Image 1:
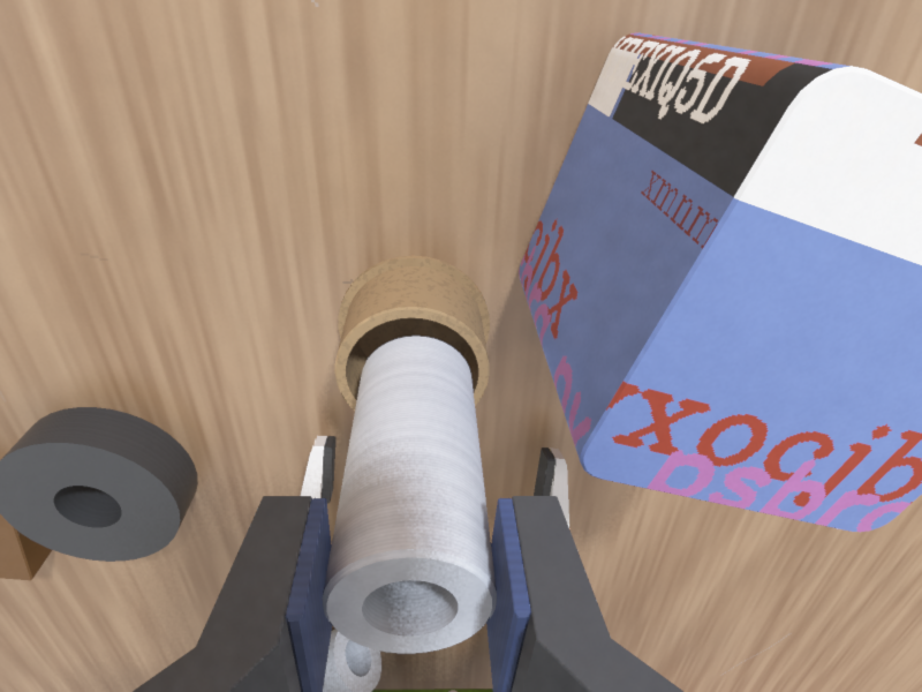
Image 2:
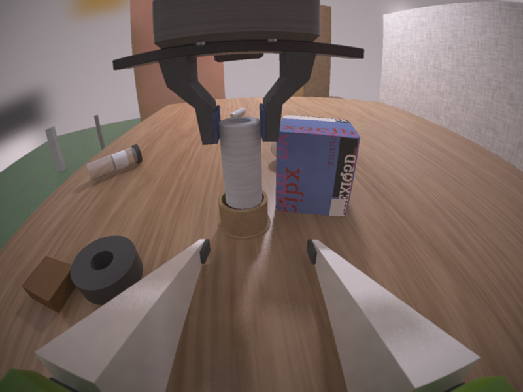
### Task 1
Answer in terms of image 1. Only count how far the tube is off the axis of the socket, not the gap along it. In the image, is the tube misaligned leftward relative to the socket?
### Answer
No
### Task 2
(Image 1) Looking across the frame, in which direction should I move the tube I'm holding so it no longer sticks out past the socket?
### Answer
To the left.
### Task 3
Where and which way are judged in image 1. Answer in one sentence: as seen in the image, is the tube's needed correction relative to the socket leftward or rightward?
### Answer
Its needed correction is leftward.
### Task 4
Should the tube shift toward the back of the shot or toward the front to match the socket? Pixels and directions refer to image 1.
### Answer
Toward the front
